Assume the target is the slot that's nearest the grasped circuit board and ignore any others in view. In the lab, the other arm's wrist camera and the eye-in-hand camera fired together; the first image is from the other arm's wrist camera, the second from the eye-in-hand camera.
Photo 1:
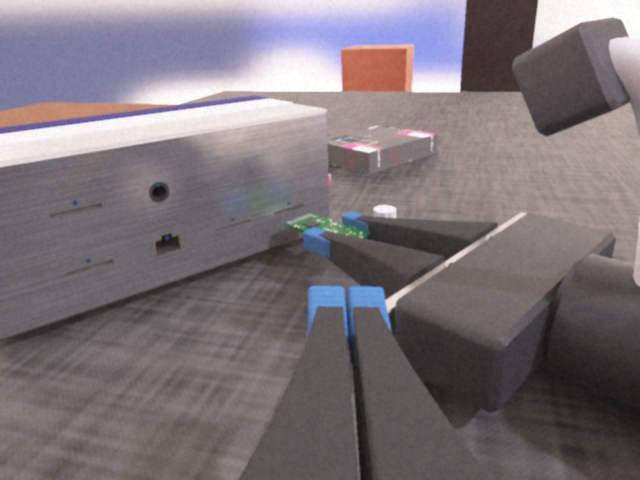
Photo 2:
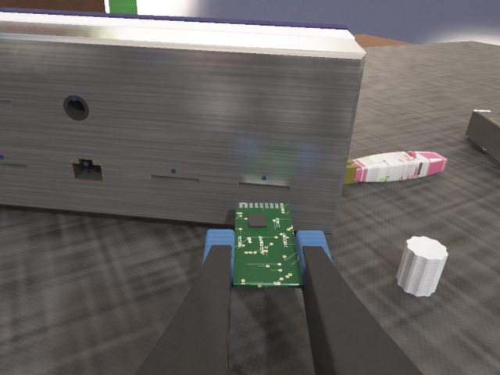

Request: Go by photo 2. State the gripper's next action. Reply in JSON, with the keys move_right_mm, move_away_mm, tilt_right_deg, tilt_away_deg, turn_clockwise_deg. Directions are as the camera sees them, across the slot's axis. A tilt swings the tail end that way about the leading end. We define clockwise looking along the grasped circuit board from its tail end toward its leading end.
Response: {"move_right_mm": -0.4, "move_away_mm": -3.9, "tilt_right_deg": -7, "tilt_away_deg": 0, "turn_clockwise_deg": 1}
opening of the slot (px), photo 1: (289, 209)
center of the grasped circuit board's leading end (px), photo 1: (297, 219)
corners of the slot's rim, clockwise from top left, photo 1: (273, 212), (303, 203), (303, 207), (274, 215)
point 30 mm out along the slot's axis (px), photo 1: (321, 223)
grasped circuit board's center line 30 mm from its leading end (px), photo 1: (335, 232)
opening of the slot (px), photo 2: (263, 186)
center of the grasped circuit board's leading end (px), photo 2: (261, 204)
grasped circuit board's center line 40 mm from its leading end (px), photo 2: (267, 272)
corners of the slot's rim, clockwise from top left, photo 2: (237, 181), (289, 186), (289, 191), (237, 186)
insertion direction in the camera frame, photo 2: [0.10, -0.48, 0.87]
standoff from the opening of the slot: 7.8 mm
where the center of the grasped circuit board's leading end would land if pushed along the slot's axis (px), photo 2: (263, 194)
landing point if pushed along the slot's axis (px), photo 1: (289, 215)
